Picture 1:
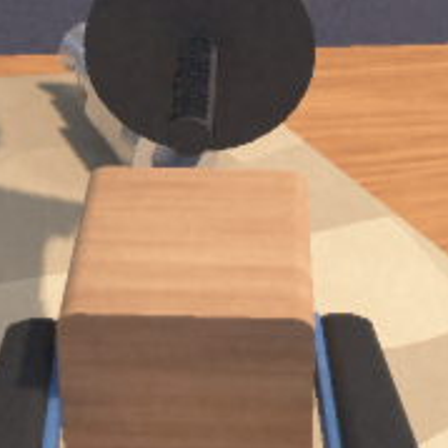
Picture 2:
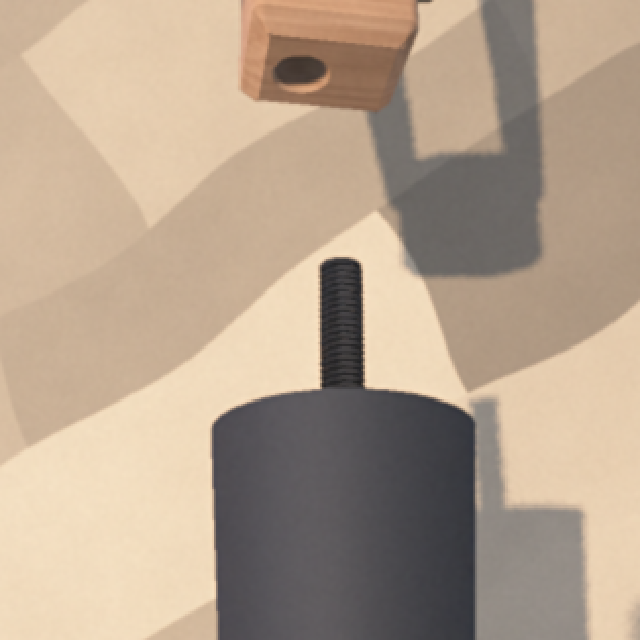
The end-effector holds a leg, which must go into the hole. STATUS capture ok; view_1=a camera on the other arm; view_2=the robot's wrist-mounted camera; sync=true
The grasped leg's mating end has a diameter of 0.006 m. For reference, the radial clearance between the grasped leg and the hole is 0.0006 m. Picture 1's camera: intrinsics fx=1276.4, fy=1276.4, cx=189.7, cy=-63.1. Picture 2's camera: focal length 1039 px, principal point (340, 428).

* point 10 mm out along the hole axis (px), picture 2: (301, 138)
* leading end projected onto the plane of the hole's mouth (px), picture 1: (177, 267)
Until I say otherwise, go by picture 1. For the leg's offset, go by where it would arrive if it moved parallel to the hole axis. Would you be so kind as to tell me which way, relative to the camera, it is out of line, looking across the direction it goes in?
Away from the camera
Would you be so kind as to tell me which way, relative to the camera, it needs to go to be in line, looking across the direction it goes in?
Toward the camera
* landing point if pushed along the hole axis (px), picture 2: (337, 96)
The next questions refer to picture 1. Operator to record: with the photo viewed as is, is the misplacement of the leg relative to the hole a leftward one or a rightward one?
Leftward
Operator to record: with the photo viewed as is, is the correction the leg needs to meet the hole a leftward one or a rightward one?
Rightward
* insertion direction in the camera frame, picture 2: [-0.02, -0.95, 0.30]
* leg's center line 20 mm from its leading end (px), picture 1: (197, 63)
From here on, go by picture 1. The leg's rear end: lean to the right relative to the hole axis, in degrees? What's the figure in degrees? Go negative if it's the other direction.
0
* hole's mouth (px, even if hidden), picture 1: (231, 237)
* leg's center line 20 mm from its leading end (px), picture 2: (342, 407)
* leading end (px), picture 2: (340, 265)
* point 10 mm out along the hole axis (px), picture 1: (233, 184)
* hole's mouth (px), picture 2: (301, 74)
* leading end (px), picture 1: (189, 137)
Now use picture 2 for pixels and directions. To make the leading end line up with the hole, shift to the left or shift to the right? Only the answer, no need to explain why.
left
